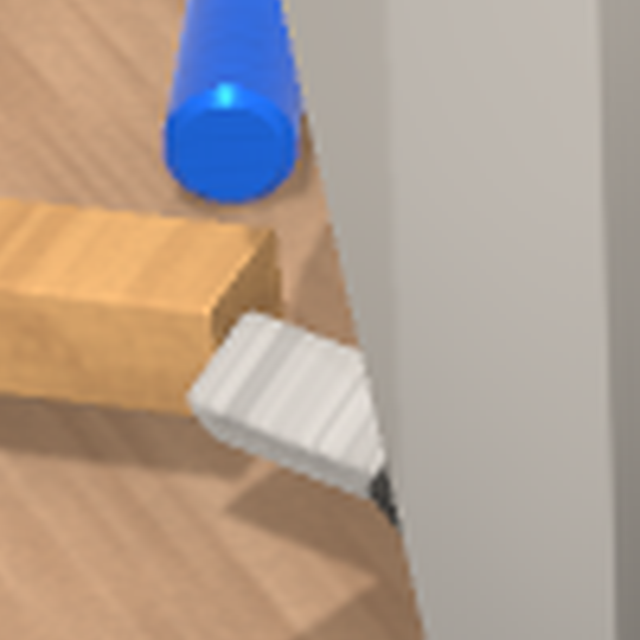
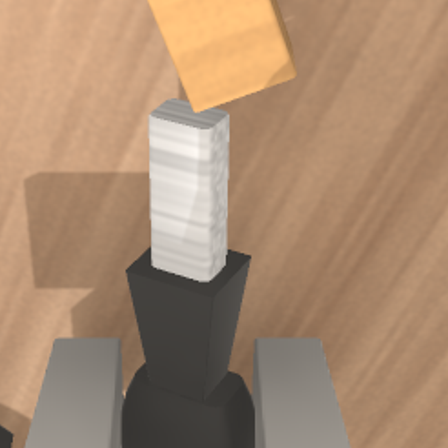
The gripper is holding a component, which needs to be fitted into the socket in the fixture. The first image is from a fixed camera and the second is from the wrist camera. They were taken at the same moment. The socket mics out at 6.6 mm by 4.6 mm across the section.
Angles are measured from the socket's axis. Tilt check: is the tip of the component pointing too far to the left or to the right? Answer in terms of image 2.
right

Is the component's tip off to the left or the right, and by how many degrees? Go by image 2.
The right, 21°

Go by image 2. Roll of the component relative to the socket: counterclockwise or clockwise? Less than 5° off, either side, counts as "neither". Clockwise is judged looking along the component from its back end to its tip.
counterclockwise

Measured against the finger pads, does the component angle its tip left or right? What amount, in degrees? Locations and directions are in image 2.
0°

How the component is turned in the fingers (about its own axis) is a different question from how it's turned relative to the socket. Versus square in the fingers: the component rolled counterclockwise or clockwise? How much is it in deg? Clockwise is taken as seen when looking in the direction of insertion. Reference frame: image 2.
counterclockwise, 29°
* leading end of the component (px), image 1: (232, 374)
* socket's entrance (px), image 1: (249, 323)
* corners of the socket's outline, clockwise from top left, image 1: (268, 256), (275, 328), (229, 391), (221, 318)
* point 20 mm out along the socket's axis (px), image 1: (597, 364)
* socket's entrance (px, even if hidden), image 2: (243, 77)
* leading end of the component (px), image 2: (189, 113)
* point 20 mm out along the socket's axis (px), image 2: (313, 261)
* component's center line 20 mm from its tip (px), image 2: (188, 303)
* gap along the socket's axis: 1 mm
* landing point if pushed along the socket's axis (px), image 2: (183, 100)
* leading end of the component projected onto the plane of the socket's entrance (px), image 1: (208, 371)

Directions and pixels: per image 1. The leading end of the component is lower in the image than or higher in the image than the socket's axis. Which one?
lower

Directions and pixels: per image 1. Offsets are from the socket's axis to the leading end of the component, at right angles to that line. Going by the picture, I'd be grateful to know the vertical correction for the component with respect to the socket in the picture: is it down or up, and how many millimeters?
Up, 3 mm
